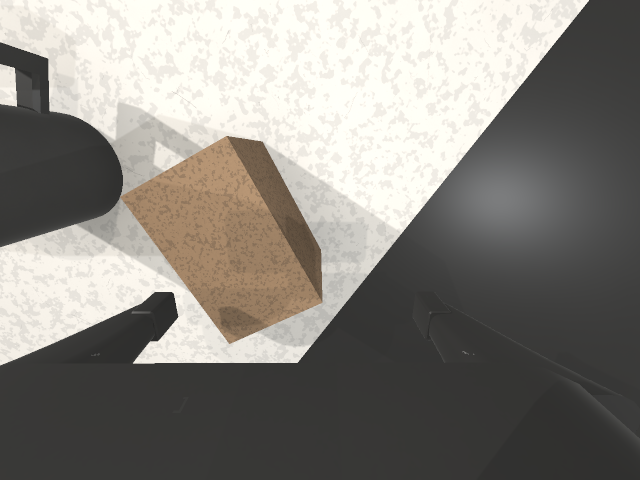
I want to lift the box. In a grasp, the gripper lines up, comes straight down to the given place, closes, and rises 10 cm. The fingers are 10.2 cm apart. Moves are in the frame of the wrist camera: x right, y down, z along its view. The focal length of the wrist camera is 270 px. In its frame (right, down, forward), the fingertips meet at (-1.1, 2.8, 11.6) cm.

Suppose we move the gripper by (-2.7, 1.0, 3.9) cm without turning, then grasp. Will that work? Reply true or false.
false

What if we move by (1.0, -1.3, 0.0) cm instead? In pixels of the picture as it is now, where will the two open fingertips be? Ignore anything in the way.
(200, 275) and (436, 275)

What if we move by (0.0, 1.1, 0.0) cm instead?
(176, 329) and (413, 329)

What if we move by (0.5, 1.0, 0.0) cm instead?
(189, 329) and (425, 328)
